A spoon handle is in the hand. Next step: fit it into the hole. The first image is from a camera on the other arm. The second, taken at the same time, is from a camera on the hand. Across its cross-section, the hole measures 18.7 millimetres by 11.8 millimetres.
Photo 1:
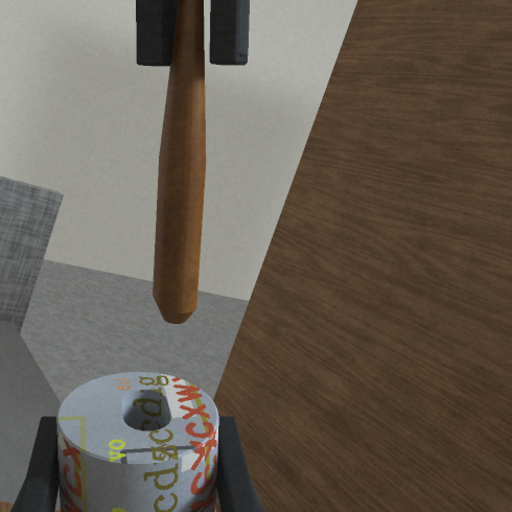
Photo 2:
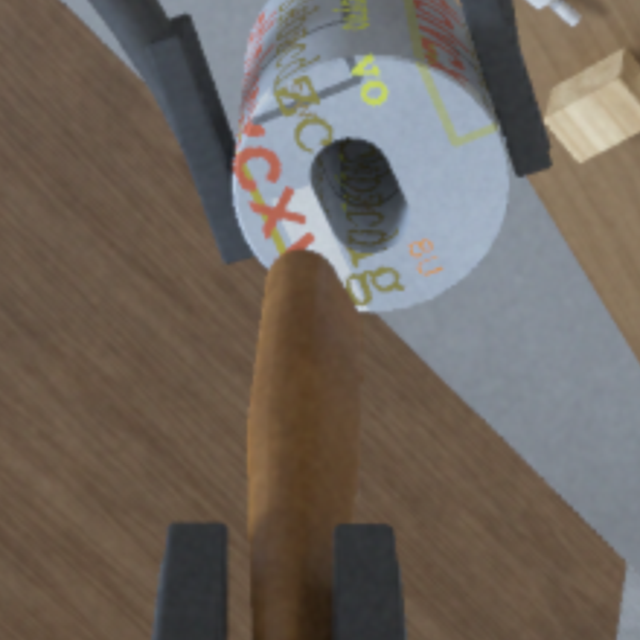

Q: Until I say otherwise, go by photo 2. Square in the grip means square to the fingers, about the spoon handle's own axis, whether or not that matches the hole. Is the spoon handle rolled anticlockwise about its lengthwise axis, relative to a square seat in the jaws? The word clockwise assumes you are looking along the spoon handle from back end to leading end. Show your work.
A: Across its leading end, its midline runs from x=297, y=295 to x=334, y=279
Square in the fingers, that would run from x=295, y=286 to x=336, y=288
So it's rolled about 28° anticlockwise
Answer: Yes
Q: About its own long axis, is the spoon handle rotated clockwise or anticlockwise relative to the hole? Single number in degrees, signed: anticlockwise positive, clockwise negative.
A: 4
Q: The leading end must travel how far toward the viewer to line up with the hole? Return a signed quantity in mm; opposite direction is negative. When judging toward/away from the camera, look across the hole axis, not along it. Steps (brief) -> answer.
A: Photo 2: leading end at x=315, y=287, hole at x=360, y=196
Photo 1: leading end at x=173, y=315, hole at x=145, y=409
Let g be the gap along the axis, d the offset away from photo 2's camera, and s the offset to the right in photo 2
s ≈ -6.5 mm
In photo 2 it looks 11.3 mm out along the axis: 0.41 g + 0.91 d + 0.03 s = 11.3
In photo 1 it looks 21.2 mm out along the axis: 0.85 g + 0.51 d + 0.14 s = 21.2
Solving: g = 25.3 mm, d = 1.3 mm
Answer: 1.3
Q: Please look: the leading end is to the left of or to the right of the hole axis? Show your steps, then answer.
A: Leading end at x=315, y=287, hole at x=360, y=196
Gap along the axis ≈ 25.3 mm
Pushed straight in, it lands at x=315, y=205
Its miss has a component of 45.2 px to the left
Scale that way ≈ 6.94 px/mm
Offset = 45.2 / 6.94 = 6.5 mm
Answer: Left
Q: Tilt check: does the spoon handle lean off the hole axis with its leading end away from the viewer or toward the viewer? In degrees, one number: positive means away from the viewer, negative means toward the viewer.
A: -1
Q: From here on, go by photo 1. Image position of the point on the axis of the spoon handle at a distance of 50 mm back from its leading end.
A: x=185, y=104
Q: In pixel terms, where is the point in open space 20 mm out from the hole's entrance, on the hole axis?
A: x=145, y=335
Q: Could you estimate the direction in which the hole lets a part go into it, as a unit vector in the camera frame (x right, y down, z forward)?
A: [0.01, 0.97, 0.23]
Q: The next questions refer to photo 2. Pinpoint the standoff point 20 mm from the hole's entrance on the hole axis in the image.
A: x=364, y=258
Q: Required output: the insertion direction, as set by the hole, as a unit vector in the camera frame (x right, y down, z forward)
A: [0.01, -0.27, 0.96]
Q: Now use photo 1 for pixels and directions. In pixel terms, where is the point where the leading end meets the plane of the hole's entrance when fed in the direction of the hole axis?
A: x=172, y=410
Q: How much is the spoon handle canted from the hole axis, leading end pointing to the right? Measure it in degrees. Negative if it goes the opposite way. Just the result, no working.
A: -3
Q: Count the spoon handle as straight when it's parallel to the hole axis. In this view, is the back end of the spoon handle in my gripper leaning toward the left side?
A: No
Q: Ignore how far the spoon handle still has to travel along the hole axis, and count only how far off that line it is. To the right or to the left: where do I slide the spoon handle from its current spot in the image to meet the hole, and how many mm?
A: To the left, 6.6 mm
